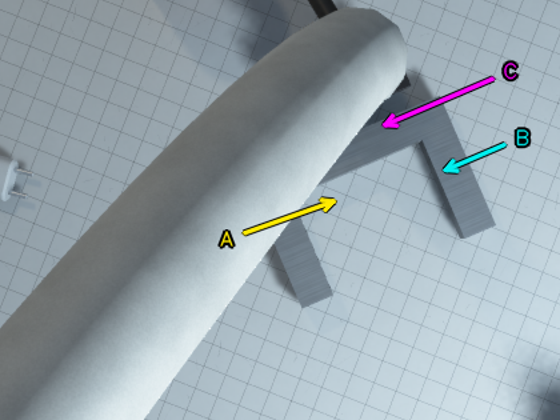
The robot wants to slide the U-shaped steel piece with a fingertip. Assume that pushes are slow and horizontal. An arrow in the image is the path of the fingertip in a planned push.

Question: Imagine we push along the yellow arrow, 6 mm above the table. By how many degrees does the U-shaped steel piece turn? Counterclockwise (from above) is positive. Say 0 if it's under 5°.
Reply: 0
